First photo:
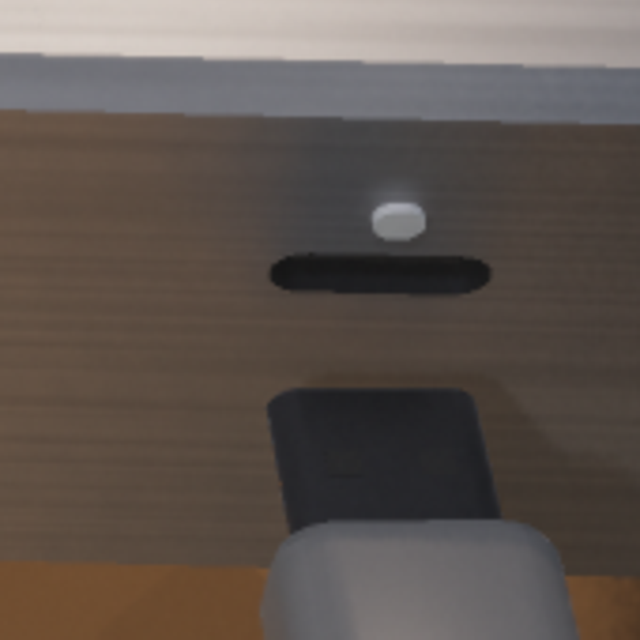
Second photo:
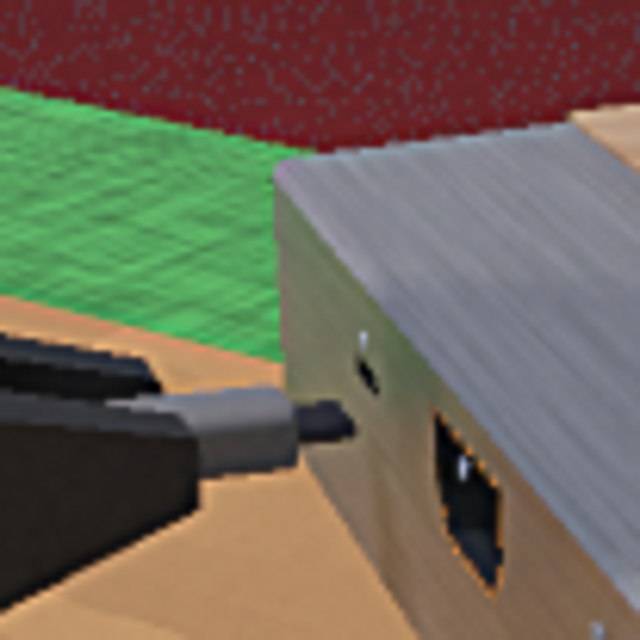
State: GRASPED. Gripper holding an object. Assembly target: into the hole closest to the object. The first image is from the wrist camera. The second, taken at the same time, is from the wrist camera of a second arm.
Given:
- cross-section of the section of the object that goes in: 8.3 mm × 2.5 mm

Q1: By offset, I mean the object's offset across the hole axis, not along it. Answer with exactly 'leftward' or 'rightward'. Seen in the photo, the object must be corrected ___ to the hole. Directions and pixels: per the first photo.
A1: rightward

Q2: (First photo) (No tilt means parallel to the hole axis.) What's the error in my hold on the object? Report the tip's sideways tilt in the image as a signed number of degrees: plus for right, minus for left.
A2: -3°

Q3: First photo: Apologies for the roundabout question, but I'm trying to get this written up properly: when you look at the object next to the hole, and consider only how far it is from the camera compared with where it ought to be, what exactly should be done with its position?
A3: Move it closer to the camera

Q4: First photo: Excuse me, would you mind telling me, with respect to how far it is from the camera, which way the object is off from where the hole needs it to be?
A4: Too far from the camera

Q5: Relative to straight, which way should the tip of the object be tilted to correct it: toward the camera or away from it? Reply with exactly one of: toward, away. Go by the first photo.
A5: toward
